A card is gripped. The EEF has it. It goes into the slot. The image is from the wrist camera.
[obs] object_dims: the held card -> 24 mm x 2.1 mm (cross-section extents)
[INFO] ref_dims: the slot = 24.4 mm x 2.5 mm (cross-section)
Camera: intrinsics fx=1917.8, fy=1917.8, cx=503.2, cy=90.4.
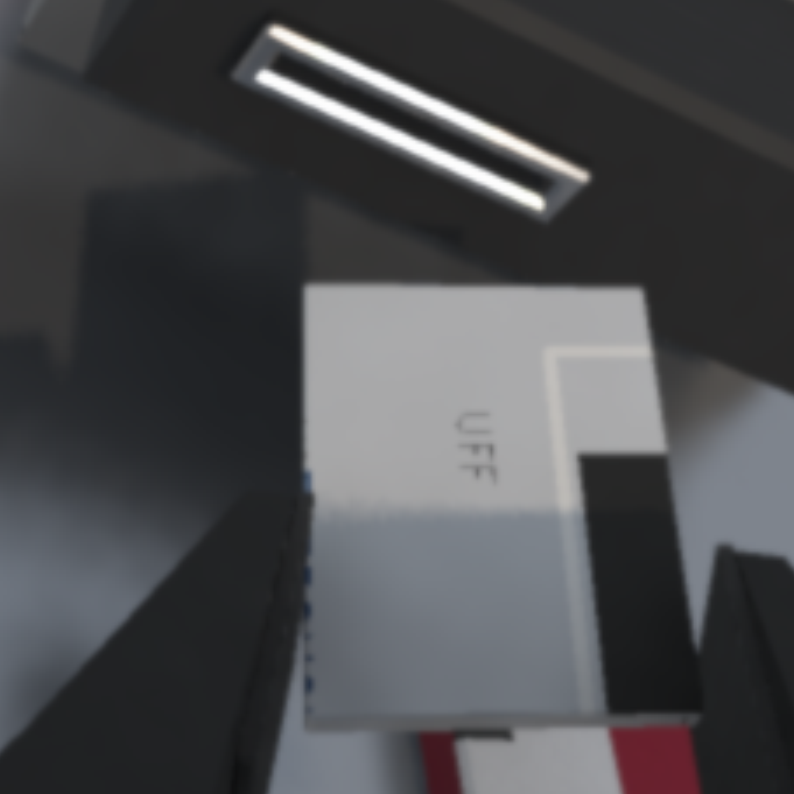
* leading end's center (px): (473, 293)
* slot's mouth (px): (414, 132)
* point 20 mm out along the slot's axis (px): (391, 336)
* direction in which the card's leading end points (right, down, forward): [-0.07, -0.73, 0.68]
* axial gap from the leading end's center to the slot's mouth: 14 mm
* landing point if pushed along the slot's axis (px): (484, 149)
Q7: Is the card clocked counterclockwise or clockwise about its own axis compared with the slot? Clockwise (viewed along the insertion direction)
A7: counterclockwise
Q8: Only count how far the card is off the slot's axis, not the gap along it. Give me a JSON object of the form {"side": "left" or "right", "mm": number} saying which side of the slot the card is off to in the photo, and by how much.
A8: {"side": "right", "mm": 5}
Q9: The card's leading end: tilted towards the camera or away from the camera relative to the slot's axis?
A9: towards
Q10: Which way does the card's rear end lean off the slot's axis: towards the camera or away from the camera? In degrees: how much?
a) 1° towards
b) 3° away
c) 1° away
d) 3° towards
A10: b
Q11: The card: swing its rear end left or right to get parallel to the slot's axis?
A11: left
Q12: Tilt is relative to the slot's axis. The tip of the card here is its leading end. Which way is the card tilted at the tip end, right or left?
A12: Left
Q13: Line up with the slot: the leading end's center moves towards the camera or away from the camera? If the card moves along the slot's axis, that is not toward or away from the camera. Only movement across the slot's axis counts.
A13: towards
